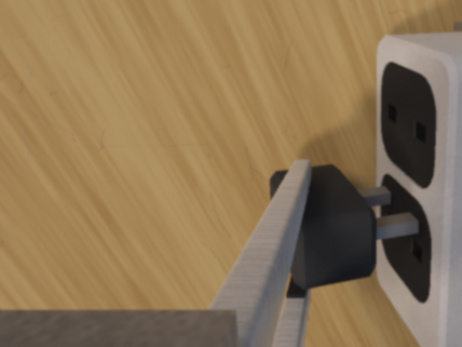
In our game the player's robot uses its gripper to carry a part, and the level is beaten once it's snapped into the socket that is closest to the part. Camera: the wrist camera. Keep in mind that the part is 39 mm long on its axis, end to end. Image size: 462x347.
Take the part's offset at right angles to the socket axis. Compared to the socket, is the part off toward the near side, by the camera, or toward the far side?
Toward the near side, 6 mm.

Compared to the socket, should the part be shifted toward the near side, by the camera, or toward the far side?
Toward the far side, 6 mm.

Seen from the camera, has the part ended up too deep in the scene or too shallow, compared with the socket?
Too shallow

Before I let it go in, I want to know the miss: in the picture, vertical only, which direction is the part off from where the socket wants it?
Up

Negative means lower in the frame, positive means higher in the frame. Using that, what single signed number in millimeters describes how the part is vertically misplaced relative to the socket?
+9 mm

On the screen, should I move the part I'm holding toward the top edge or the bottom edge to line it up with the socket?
bottom
